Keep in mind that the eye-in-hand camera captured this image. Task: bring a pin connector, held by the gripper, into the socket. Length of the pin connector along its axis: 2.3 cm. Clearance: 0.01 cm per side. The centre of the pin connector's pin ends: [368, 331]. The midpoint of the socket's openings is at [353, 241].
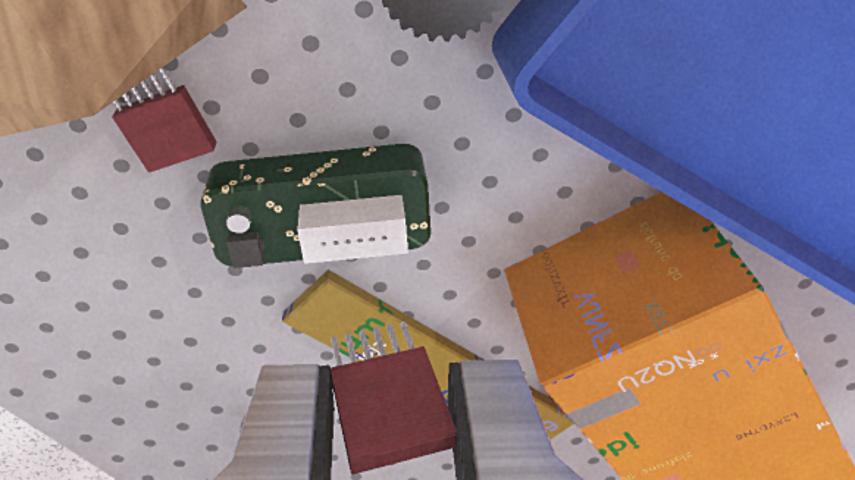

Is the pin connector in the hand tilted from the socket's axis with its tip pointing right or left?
left

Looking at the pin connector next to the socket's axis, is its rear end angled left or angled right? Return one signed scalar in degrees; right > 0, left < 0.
11
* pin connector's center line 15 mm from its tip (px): [390, 406]
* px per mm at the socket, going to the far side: 3.6
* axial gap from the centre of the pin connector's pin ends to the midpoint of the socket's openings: 0.0219 m
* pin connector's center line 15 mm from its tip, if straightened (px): [372, 410]
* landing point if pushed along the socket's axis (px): [364, 244]
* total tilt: 11 degrees
